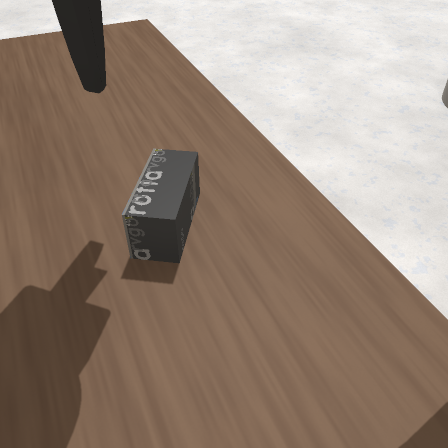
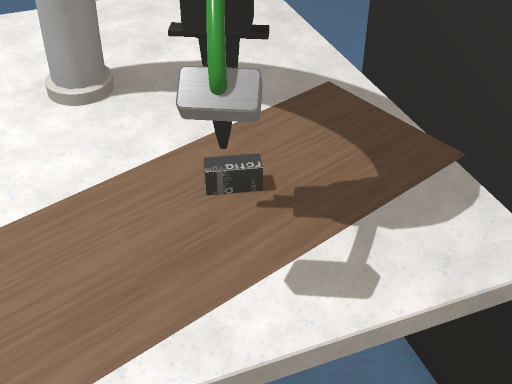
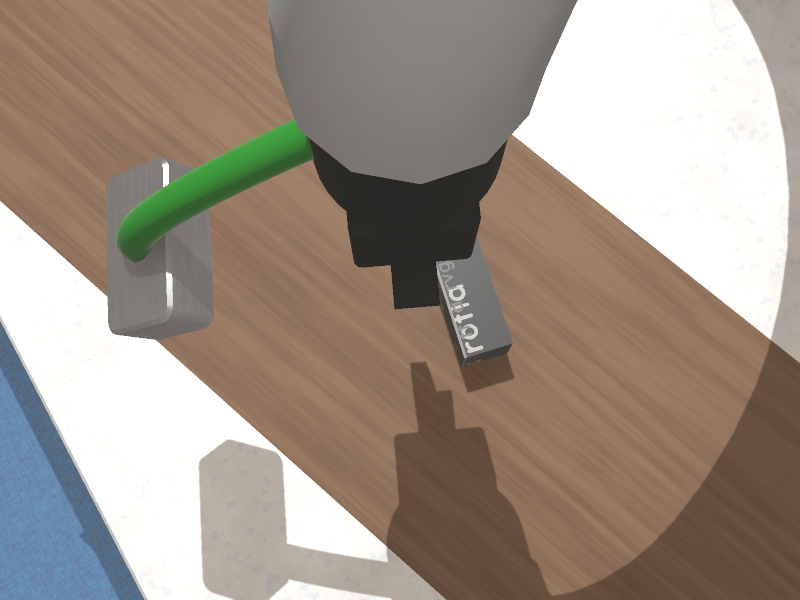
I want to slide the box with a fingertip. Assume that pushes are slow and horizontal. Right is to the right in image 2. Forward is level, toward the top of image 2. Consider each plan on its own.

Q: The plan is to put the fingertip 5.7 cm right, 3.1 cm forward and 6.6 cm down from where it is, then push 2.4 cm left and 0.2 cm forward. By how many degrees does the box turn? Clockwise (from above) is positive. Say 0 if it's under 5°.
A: 0

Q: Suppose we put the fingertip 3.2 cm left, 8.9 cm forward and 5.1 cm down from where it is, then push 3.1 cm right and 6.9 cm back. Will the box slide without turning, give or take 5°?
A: No.

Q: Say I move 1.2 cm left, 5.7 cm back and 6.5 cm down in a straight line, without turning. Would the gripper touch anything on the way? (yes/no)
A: no

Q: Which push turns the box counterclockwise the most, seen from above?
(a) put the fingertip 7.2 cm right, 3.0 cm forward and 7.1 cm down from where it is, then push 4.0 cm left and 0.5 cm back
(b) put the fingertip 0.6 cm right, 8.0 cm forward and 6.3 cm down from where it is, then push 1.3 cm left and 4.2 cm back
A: (b)

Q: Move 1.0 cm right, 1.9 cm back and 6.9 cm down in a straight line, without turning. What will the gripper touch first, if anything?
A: Nothing

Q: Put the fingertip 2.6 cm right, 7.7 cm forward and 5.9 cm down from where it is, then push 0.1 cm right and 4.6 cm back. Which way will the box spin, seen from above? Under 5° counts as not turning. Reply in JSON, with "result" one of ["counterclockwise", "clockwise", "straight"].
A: {"result": "clockwise"}

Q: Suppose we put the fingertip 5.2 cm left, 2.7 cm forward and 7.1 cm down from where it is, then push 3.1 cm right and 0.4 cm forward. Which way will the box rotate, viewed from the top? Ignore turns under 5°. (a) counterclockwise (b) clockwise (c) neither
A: c

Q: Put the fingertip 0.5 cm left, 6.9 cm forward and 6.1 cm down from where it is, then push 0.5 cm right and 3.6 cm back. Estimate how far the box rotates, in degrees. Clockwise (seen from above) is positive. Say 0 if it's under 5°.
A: -18

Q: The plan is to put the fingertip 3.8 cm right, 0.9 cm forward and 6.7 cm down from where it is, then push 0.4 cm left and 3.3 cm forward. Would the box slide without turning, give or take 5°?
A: No

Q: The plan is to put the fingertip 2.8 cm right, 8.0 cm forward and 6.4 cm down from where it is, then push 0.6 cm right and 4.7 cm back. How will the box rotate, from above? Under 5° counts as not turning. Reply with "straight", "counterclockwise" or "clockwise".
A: clockwise

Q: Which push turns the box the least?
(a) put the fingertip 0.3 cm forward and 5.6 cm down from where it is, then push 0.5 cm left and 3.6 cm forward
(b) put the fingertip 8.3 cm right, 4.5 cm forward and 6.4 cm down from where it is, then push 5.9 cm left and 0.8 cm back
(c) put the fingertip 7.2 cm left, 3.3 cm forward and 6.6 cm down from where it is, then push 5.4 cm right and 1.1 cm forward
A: (b)
